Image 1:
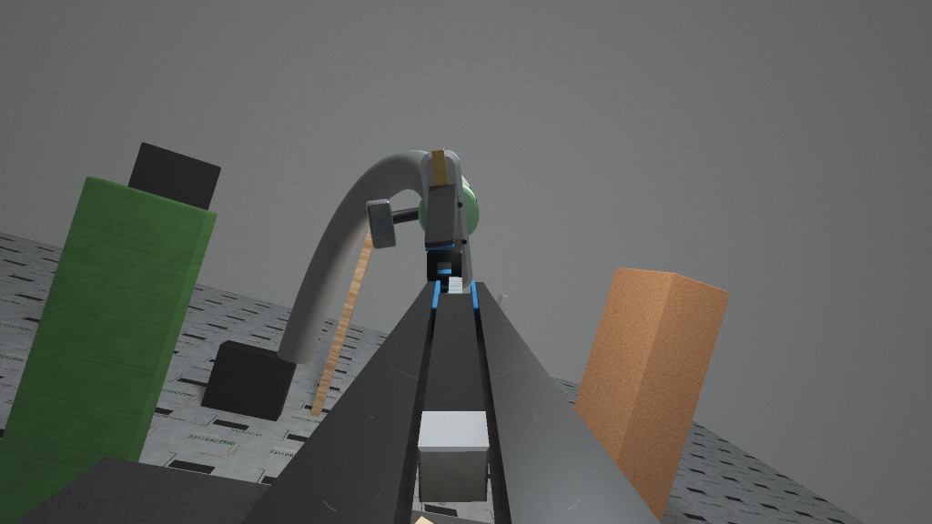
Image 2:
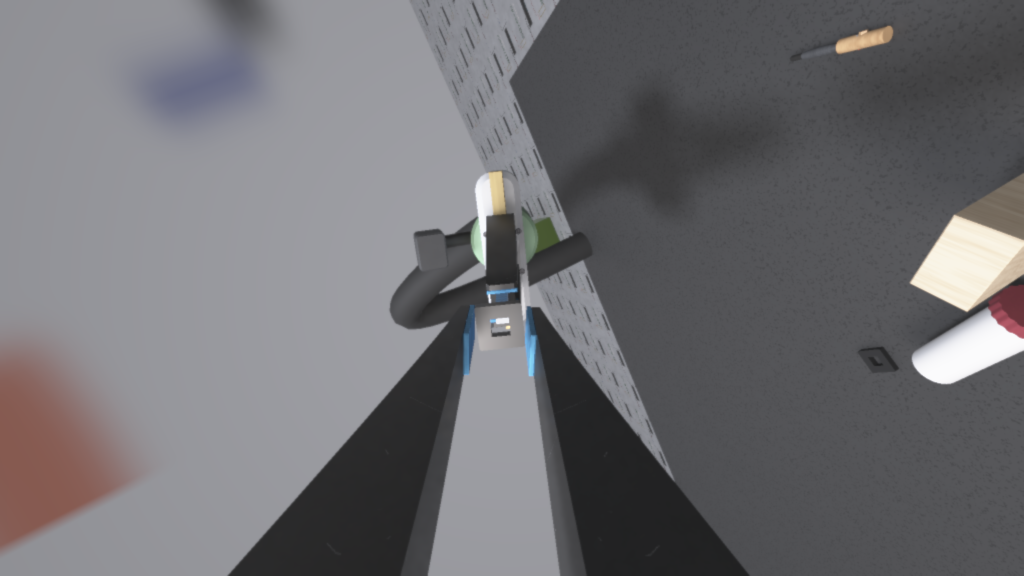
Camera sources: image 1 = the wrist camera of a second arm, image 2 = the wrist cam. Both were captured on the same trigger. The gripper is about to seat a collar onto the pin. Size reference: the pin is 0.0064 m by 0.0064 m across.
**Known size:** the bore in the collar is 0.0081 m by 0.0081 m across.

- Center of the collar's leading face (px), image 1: [444, 269]
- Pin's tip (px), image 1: [455, 283]
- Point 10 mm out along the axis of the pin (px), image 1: [455, 276]
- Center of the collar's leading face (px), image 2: [500, 323]
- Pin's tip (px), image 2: [502, 317]
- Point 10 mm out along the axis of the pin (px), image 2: [501, 325]
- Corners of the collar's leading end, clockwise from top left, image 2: [474, 304], [521, 299], [525, 341], [480, 346]
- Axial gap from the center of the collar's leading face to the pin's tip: 22.9 mm
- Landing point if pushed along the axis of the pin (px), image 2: [500, 305]
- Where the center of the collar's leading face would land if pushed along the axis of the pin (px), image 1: [442, 283]

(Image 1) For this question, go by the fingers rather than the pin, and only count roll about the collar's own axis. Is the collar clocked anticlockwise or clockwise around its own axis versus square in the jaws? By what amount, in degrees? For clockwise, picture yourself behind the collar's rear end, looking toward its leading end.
Anticlockwise, 7 degrees
